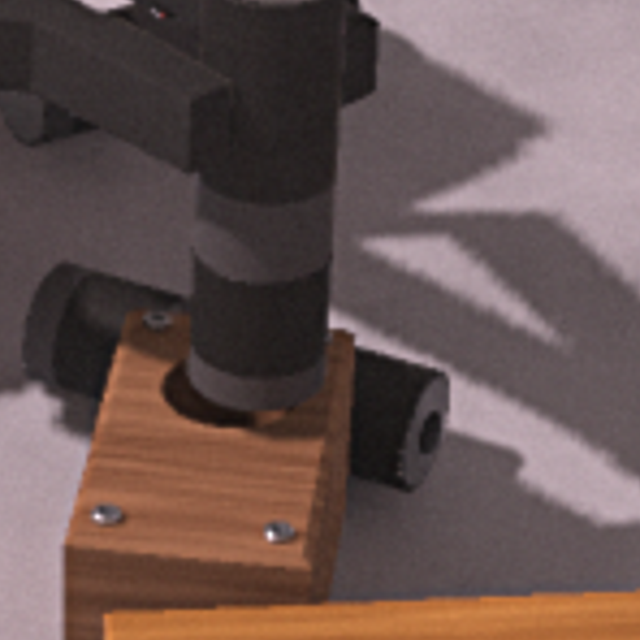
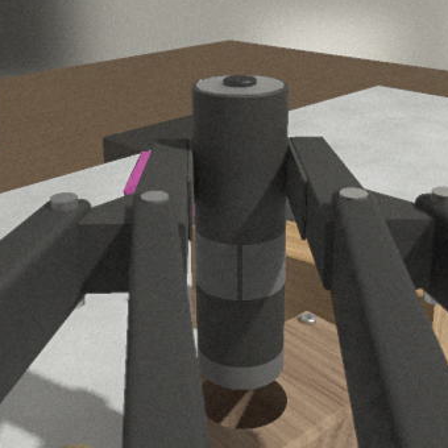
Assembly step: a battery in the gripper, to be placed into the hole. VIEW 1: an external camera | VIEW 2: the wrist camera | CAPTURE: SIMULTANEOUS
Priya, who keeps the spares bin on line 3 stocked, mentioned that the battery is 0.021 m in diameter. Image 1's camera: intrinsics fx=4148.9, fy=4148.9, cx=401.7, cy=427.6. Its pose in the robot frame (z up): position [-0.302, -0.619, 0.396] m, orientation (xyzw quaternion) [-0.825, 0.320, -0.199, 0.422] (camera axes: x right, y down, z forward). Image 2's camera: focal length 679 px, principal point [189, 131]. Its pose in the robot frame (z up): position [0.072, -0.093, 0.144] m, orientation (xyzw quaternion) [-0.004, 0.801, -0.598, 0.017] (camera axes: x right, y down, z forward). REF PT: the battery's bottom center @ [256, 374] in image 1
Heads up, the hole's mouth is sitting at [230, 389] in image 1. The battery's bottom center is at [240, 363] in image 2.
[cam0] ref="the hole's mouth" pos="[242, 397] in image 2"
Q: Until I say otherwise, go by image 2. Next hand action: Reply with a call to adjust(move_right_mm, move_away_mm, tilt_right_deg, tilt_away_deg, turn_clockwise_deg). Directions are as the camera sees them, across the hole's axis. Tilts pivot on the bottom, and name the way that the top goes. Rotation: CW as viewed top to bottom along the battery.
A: adjust(0.4, -5.6, 0, 0, 0)
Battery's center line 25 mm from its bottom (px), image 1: [263, 236]
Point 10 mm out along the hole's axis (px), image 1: [232, 335]
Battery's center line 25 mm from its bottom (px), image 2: [240, 271]
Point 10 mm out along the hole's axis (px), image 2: [242, 361]
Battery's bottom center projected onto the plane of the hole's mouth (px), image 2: [240, 382]
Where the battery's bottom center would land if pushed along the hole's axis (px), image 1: [255, 404]
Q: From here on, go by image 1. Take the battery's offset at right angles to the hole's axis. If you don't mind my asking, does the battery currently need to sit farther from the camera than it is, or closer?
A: farther
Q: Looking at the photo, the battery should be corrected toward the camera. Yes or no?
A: No
